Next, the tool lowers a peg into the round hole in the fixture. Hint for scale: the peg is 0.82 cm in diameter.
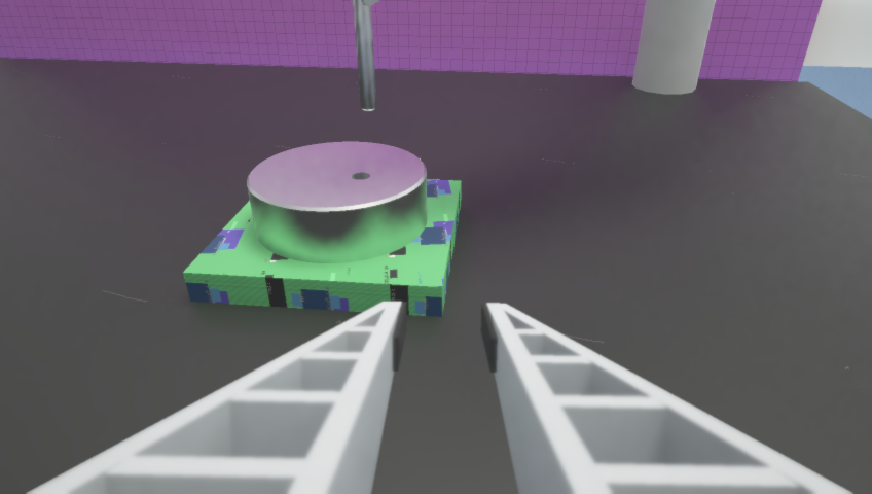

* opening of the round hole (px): [360, 176]
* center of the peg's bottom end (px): [368, 109]
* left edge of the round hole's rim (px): [351, 176]
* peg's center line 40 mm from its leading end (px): [363, 23]
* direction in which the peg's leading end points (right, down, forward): [0.01, 0.87, 0.49]
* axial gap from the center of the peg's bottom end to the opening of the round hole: 36 mm
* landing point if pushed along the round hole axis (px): [373, 176]
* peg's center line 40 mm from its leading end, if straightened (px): [363, 23]
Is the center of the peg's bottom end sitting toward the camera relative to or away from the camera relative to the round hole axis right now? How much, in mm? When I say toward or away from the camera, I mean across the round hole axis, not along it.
toward, 2 mm
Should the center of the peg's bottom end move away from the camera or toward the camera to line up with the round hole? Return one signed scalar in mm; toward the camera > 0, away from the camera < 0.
-2
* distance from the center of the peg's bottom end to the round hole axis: 7 mm
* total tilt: 0°
